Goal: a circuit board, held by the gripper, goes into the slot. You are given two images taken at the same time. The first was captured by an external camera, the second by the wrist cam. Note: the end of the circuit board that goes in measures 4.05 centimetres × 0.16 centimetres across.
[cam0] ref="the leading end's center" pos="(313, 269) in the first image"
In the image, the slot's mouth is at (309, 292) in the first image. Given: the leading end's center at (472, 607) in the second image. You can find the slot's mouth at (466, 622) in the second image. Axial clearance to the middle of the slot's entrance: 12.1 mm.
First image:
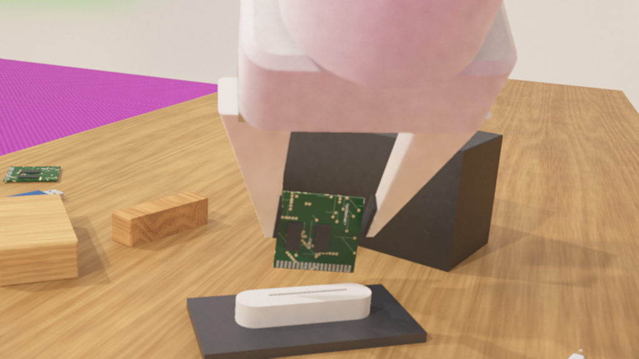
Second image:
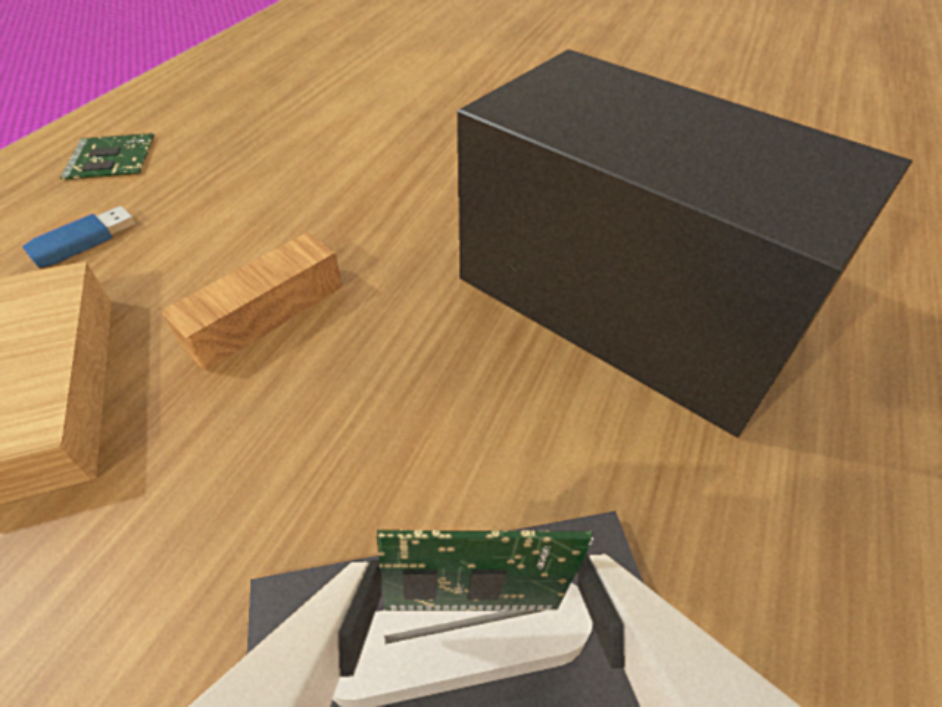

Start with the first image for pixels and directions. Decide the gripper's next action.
Swing the circuit board's tail end 3.4 degrees left, pivoting on its leading end. Twist it 9.9 degrees counterclockwise, as seen from its tail end. Shift the circuit board 1.5 mm left. Then slide it straight in.
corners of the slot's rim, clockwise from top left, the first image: (268, 294), (346, 288), (348, 290), (269, 295)
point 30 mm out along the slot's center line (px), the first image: (312, 235)
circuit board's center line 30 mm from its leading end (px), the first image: (321, 212)
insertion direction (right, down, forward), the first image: [-0.07, 0.96, 0.27]
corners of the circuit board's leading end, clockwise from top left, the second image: (386, 604), (556, 604), (557, 611), (386, 611)
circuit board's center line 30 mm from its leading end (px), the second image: (482, 554)
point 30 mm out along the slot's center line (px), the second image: (465, 578)
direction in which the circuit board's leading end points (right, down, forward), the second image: [-0.07, 0.67, 0.74]
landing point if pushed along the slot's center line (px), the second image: (472, 623)
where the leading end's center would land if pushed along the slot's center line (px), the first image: (311, 292)
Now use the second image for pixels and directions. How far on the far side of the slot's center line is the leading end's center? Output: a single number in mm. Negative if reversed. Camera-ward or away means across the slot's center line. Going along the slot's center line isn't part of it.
-0.2
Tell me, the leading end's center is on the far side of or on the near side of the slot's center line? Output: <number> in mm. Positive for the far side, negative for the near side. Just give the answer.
-0.2
